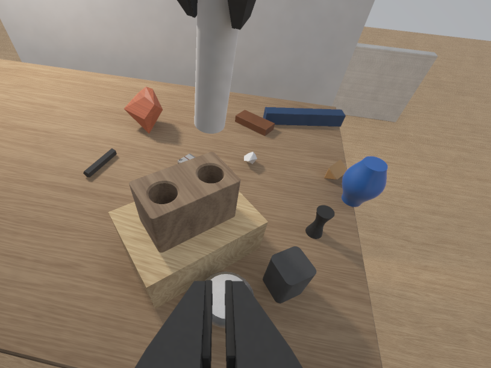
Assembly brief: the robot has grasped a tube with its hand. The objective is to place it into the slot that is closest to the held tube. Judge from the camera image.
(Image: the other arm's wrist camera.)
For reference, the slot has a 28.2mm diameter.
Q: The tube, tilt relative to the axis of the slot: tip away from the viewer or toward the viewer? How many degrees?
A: 6° away
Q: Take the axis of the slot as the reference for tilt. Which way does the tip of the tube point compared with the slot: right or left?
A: Left
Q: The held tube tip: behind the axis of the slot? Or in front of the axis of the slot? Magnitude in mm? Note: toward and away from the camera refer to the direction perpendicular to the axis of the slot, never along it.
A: 4.3 mm behind
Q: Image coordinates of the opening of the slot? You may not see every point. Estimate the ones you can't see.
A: (210, 172)
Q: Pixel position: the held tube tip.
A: (209, 124)
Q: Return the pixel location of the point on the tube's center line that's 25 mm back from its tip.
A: (211, 98)
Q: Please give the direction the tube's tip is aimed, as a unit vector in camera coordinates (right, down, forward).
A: [-0.10, 0.54, 0.84]
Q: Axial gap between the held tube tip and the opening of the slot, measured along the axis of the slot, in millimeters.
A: 53.4 mm
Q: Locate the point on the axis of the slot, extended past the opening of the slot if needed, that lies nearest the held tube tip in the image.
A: (212, 127)
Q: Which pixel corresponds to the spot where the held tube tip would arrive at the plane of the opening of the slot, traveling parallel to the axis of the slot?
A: (208, 169)
